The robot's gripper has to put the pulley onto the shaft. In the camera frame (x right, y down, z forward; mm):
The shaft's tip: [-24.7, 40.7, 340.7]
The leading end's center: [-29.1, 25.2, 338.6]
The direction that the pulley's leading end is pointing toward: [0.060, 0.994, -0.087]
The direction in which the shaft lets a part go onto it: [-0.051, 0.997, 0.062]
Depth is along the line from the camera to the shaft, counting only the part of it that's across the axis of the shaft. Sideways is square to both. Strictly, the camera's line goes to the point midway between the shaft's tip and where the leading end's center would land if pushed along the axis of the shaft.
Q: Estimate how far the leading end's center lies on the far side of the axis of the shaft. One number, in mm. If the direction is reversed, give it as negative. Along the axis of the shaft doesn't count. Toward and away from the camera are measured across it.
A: -1

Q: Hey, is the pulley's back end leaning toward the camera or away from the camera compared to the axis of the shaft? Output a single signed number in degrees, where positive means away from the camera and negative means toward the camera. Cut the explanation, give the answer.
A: 9

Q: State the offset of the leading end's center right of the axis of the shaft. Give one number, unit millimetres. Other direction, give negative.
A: -5

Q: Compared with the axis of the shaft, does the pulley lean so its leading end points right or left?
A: Right
